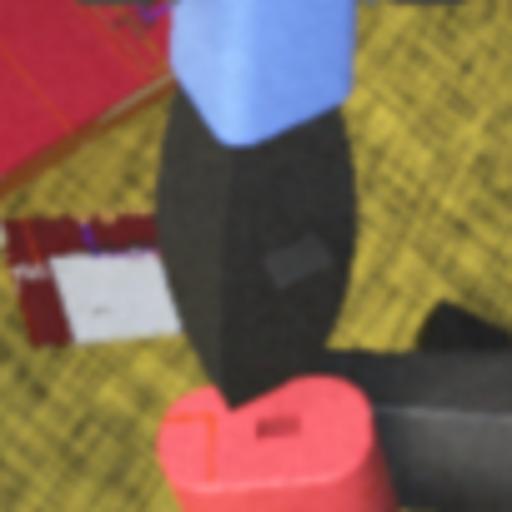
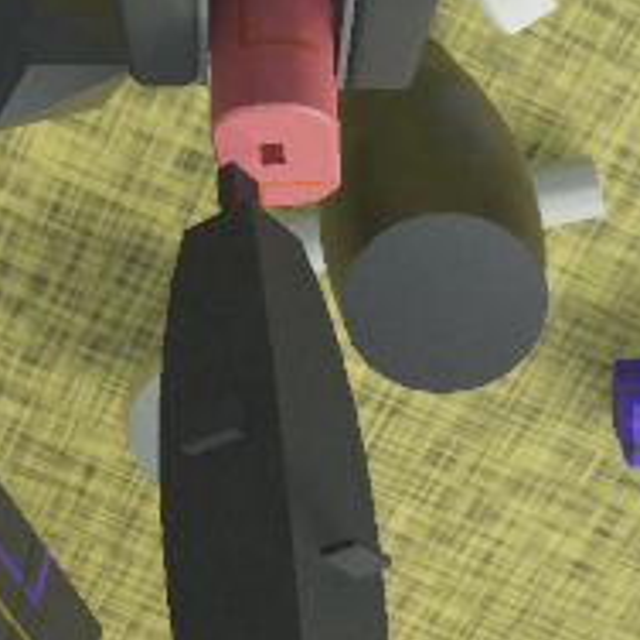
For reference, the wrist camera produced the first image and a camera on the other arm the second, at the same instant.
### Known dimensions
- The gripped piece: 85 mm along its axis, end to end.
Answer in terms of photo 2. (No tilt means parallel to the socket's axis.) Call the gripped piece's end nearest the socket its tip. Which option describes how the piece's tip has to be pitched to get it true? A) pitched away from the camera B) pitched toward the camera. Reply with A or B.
B
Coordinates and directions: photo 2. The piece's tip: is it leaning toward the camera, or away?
away
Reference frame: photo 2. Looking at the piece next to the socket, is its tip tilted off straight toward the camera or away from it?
Its tip is tilted off away from the camera.
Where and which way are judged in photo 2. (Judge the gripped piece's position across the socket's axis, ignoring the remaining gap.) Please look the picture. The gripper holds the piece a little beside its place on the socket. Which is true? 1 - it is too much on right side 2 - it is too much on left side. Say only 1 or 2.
2
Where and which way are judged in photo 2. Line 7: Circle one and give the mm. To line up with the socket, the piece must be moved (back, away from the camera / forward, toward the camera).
Forward, toward the camera, 2.6 mm
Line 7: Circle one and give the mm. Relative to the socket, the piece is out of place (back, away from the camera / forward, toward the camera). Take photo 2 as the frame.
Back, away from the camera, 2.6 mm
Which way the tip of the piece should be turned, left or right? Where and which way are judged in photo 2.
It should be turned to the right.
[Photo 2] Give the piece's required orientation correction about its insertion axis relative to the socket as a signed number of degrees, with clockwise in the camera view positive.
28°
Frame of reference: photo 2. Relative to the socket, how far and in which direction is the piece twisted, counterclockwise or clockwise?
It's twisted 28° counterclockwise.
